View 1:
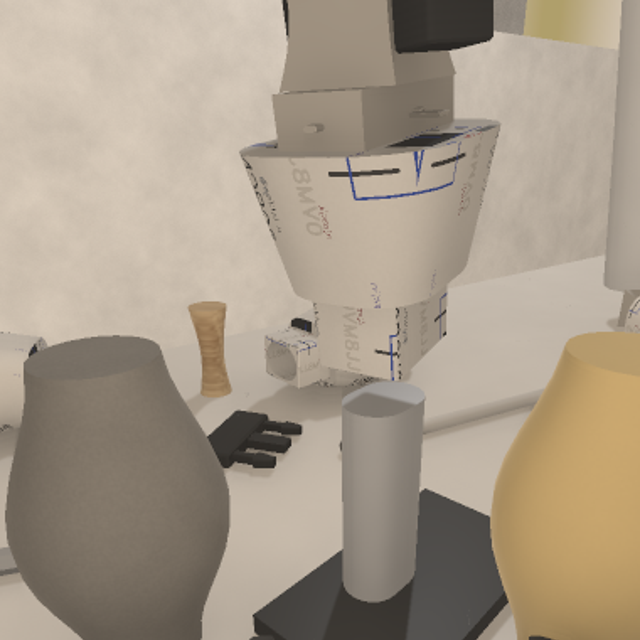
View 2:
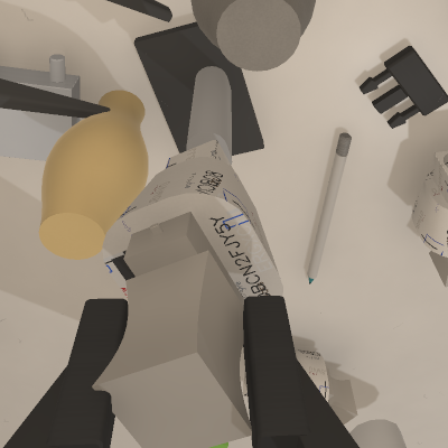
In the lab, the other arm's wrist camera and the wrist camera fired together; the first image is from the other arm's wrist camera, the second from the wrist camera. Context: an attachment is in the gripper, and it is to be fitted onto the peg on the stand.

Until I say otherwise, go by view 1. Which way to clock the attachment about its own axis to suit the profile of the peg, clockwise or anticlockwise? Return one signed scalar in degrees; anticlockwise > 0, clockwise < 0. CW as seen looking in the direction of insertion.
-10
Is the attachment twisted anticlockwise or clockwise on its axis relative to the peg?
anticlockwise
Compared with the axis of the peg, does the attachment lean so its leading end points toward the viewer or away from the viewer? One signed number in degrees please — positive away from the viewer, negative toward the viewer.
6
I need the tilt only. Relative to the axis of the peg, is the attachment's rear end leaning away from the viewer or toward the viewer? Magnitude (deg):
toward, 6°
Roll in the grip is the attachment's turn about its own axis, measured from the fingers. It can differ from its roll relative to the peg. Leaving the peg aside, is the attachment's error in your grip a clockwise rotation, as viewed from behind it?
No
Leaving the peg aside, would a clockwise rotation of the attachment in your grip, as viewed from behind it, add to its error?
No
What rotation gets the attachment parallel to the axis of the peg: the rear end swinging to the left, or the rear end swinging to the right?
right
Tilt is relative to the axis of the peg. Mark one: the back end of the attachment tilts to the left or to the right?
left
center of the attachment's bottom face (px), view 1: (385, 349)
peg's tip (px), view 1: (383, 398)
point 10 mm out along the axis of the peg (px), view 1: (384, 361)
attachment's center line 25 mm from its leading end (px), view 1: (379, 248)
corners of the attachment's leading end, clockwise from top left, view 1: (317, 366), (374, 321), (448, 333), (398, 382)
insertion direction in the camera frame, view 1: [0.00, 0.91, 0.42]
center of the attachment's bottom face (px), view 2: (207, 177)
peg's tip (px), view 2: (209, 155)
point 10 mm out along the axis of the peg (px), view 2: (208, 171)
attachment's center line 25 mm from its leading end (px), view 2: (201, 220)
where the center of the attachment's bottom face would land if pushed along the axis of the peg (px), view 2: (209, 155)
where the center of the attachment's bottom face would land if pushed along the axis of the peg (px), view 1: (384, 398)
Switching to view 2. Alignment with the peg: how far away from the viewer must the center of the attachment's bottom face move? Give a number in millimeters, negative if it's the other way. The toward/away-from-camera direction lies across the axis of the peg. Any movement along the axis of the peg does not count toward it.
0
